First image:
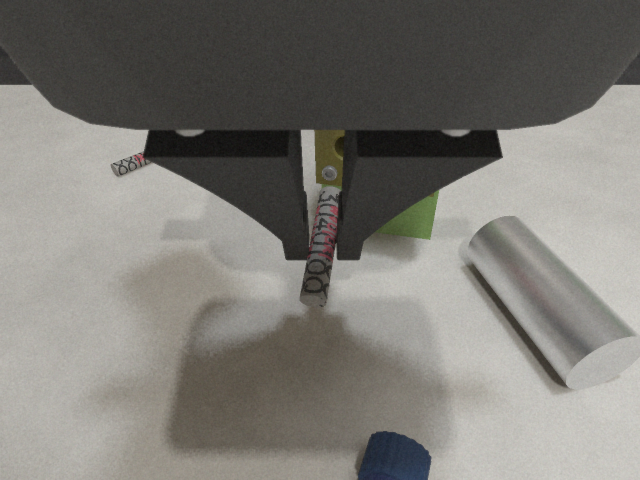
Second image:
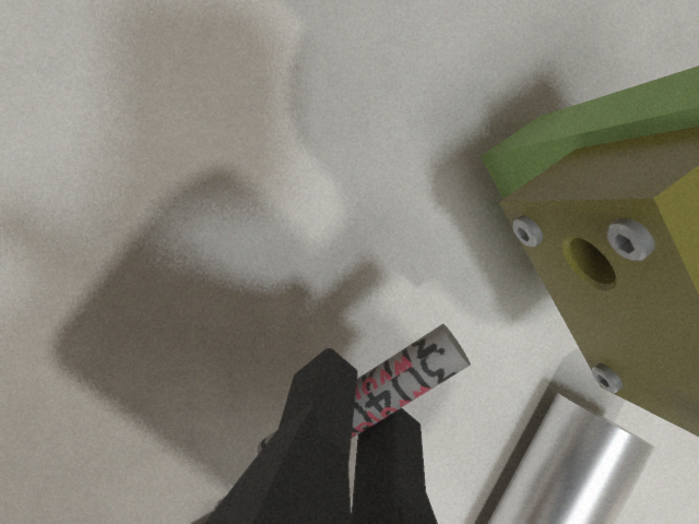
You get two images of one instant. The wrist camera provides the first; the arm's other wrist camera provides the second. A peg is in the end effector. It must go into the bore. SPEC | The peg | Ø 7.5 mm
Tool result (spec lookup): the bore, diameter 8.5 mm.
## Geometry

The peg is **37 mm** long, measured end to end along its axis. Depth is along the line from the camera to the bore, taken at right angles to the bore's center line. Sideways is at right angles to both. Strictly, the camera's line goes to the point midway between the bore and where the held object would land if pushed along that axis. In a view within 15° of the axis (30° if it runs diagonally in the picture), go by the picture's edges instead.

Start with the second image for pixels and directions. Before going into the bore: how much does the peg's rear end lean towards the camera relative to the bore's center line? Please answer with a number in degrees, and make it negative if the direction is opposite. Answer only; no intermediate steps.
-18
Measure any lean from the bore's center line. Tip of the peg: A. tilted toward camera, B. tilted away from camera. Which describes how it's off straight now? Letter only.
A
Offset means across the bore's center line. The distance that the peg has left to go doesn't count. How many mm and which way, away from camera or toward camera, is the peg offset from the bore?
3.8 mm away from the camera.
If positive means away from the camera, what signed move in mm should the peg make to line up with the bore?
-3.8 mm
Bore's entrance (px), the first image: (345, 148)
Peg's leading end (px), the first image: (331, 194)
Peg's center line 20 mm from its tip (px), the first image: (322, 247)
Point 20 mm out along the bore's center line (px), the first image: (333, 177)
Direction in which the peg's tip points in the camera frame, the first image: [0.15, -0.83, 0.53]
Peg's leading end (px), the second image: (456, 344)
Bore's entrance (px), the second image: (588, 263)
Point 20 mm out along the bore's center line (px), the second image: (484, 340)
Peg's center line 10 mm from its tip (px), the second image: (403, 377)
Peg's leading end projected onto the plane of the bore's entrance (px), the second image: (569, 261)
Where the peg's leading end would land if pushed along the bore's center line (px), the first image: (346, 159)
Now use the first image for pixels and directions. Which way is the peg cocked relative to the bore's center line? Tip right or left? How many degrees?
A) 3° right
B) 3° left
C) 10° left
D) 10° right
C
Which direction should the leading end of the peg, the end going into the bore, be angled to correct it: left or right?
right
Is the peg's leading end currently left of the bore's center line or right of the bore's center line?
Right
